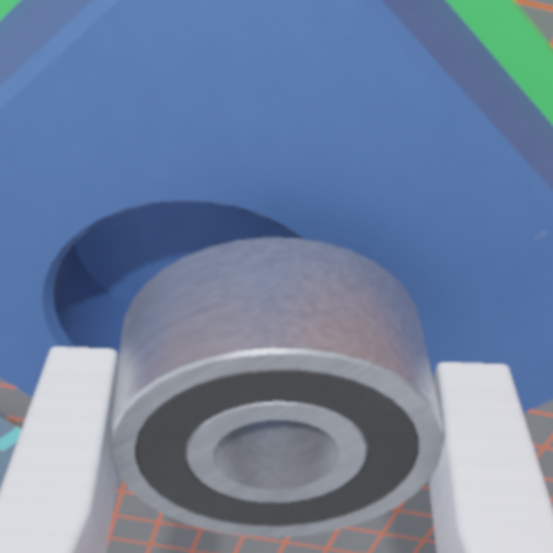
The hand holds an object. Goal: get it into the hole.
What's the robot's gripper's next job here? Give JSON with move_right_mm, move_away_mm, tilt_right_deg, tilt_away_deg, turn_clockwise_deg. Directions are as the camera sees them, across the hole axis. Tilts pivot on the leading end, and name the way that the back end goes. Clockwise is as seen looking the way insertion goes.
{"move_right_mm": -9.8, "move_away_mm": 3.5, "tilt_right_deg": -2, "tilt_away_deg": -2, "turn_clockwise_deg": 0}
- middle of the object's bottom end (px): x=270, y=343
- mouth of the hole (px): x=192, y=315
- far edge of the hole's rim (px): x=192, y=403
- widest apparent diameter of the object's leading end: 297 px
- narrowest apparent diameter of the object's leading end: 189 px
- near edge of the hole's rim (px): x=191, y=208
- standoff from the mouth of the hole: 7 mm
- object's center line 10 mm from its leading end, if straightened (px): x=271, y=413
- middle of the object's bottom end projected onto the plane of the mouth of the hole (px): x=269, y=299
